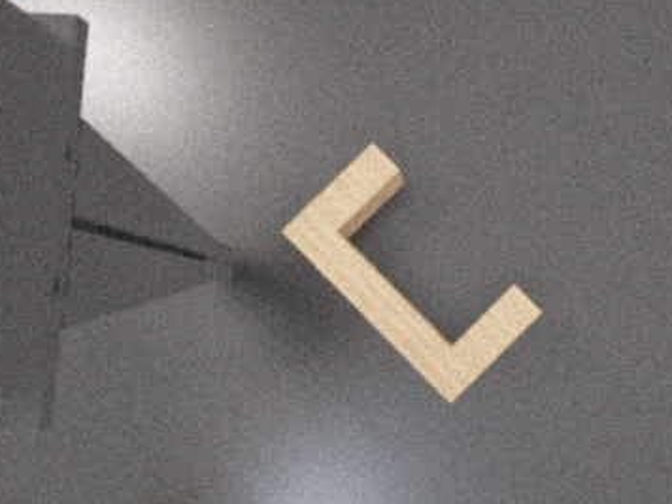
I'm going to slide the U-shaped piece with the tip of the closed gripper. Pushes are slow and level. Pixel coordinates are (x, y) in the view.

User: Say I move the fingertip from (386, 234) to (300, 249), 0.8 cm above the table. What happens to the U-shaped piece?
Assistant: It slides, and turns counterclockwise by about 30° (seen from above).
